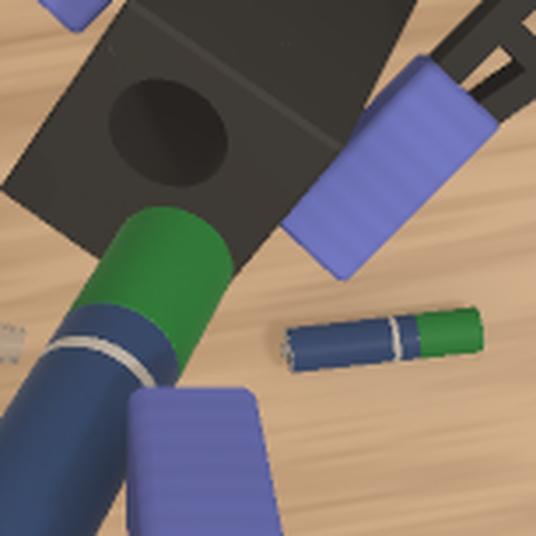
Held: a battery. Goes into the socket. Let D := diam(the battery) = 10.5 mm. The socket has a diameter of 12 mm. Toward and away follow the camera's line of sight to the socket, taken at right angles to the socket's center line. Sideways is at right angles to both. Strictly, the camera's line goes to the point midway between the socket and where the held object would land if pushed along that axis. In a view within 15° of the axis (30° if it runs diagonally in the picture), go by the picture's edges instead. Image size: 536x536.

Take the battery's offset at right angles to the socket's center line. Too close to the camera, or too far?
Too close.
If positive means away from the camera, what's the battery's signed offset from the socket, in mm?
-4 mm
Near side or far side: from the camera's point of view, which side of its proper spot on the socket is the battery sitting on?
Near side
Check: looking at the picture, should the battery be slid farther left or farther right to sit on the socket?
Farther left
